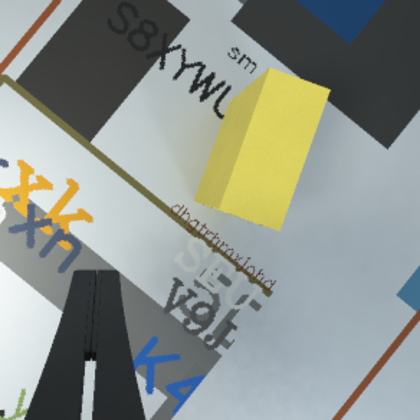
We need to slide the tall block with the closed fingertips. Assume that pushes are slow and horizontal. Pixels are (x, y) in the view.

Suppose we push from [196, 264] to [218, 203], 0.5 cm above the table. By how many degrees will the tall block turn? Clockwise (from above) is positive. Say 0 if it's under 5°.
0
